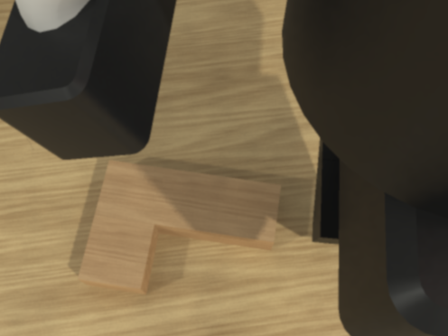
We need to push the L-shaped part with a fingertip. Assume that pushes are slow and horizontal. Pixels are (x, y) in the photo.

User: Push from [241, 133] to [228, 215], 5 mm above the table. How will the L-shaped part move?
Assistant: It slides, and turns clockwise by about 20° (seen from above).
